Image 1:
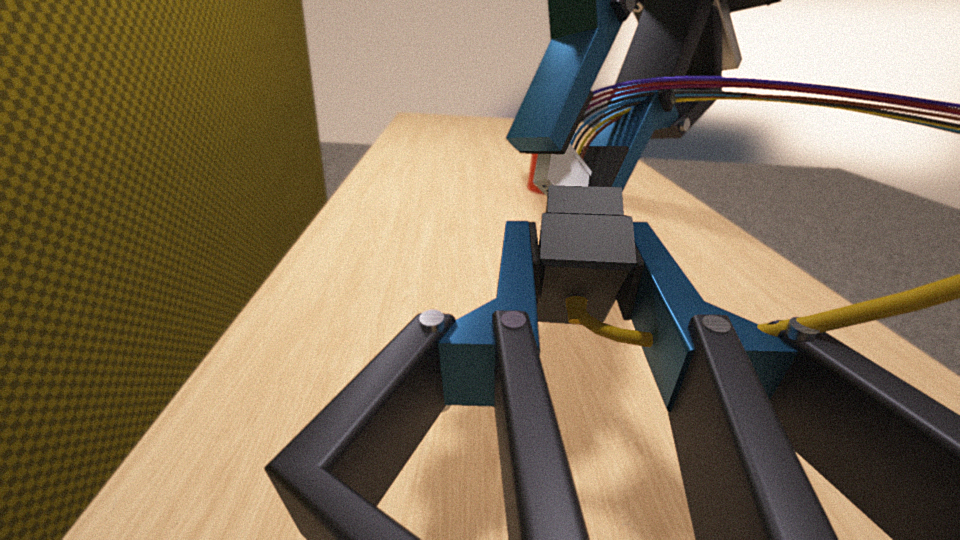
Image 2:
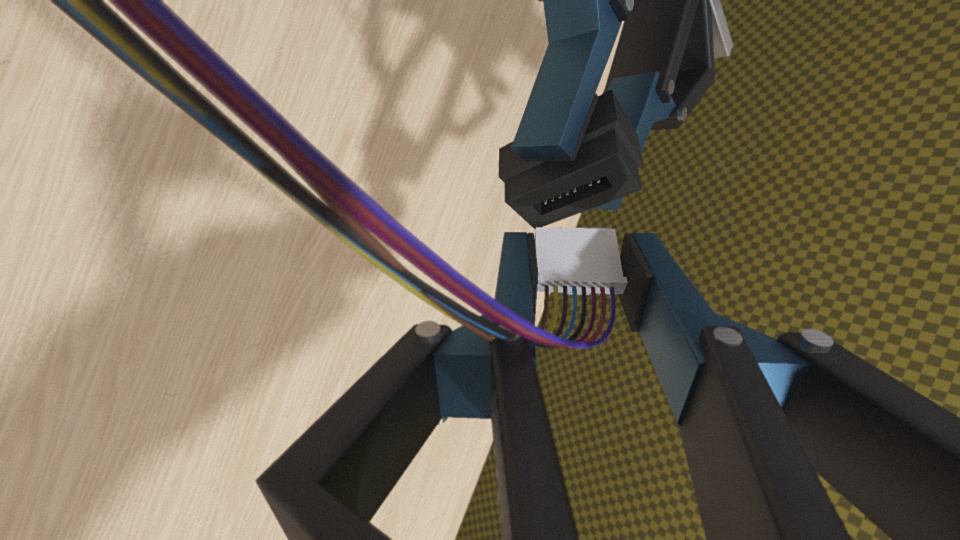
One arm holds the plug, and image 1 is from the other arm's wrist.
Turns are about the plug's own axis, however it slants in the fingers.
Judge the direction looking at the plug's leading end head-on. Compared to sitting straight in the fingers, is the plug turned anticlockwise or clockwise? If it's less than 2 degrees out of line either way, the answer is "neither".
neither
